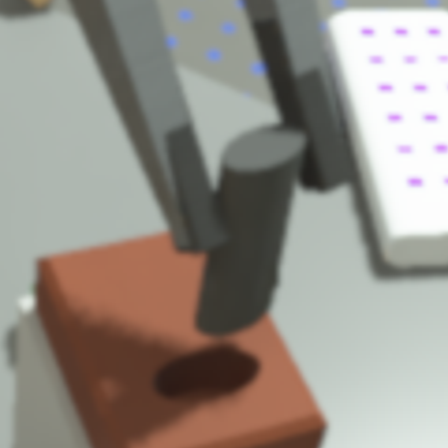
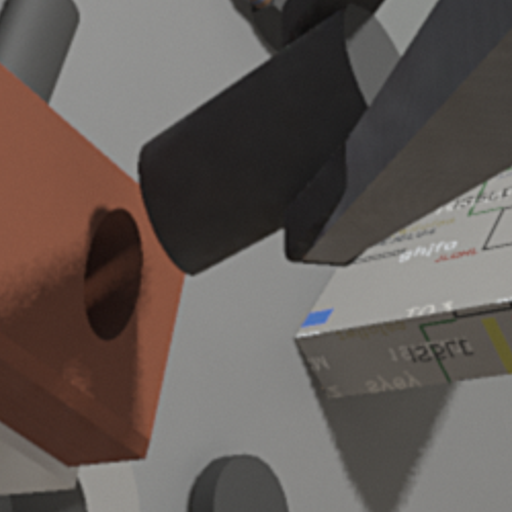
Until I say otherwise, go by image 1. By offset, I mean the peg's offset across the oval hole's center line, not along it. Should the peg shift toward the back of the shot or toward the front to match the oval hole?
Toward the front
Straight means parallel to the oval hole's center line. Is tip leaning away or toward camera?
toward
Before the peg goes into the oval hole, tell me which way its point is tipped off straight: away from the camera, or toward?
Toward
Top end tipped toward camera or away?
away
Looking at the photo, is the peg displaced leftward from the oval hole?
No
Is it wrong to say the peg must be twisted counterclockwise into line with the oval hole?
Yes
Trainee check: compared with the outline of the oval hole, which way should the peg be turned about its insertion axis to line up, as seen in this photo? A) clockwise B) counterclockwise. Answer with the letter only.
A
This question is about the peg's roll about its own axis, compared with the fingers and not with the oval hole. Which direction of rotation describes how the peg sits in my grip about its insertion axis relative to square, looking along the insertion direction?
Counterclockwise
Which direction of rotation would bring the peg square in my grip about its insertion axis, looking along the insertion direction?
Clockwise
